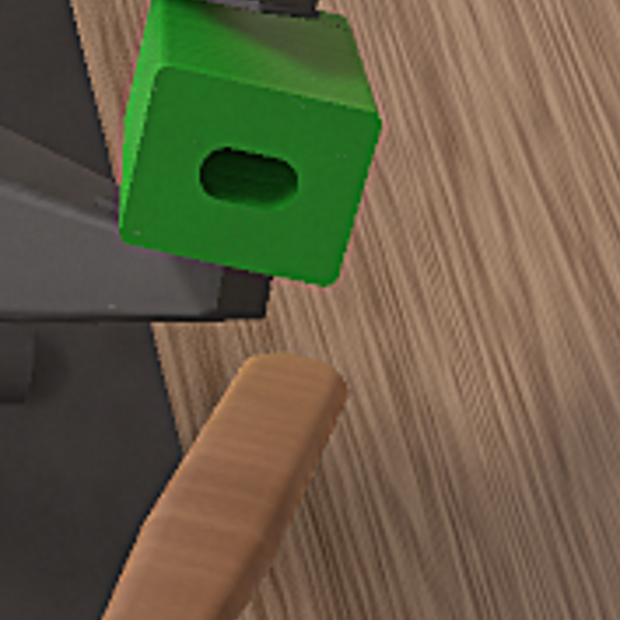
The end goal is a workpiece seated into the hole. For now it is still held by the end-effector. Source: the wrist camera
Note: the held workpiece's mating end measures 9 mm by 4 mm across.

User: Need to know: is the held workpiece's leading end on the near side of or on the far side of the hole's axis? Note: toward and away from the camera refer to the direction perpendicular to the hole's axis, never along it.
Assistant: near side
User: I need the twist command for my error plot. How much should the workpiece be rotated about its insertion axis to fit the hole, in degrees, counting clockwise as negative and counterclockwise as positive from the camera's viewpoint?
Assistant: -4°
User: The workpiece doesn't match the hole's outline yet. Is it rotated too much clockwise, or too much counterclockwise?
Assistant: It's rotated too much counterclockwise.
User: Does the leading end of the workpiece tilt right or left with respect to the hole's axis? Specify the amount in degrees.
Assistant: right, 12 degrees
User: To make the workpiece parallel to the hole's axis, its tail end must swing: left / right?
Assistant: right
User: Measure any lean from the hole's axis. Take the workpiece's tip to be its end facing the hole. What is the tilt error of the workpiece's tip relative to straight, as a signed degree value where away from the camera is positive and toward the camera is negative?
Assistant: +6°
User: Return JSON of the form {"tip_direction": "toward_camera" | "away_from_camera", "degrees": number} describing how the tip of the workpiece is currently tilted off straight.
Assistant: {"tip_direction": "away_from_camera", "degrees": 6}
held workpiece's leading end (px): (301, 370)
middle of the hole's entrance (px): (248, 179)
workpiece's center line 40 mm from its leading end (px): (202, 554)
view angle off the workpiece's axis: 20 degrees
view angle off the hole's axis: 17 degrees
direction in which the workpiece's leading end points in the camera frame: [0.26, -0.45, 0.85]
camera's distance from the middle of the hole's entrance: 23.2 cm
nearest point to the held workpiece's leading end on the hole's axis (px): (275, 388)
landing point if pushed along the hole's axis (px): (268, 164)
